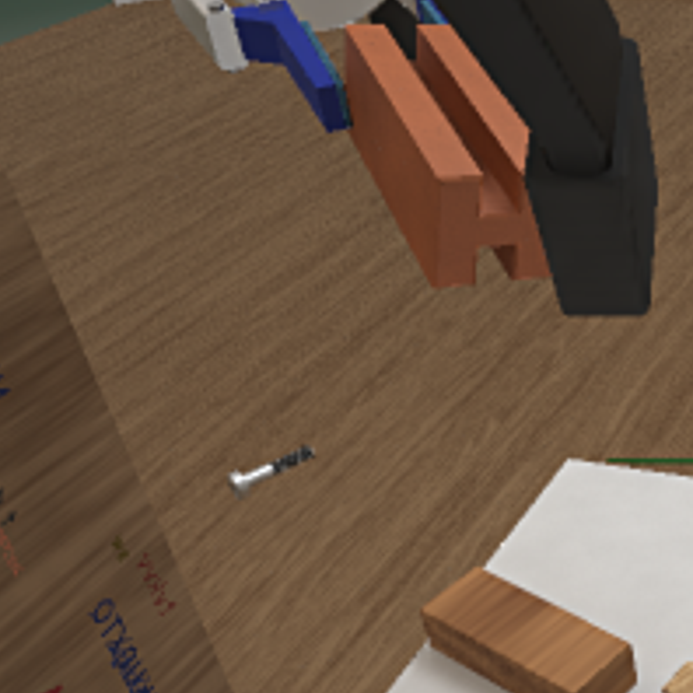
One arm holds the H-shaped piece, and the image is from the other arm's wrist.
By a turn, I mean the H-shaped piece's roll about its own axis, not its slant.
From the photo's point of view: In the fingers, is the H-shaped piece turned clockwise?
yes

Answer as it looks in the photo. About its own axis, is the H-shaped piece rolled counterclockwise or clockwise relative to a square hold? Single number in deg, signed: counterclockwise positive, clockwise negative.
-11

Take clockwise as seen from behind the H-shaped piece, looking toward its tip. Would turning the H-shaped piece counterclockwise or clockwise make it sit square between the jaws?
clockwise

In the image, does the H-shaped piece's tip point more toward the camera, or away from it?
toward
